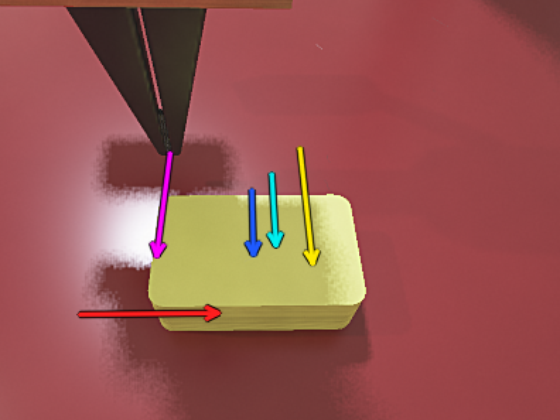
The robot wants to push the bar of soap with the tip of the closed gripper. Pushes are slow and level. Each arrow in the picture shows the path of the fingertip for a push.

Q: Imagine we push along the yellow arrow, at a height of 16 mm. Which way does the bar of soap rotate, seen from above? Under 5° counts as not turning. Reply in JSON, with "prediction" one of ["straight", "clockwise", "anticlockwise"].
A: {"prediction": "clockwise"}
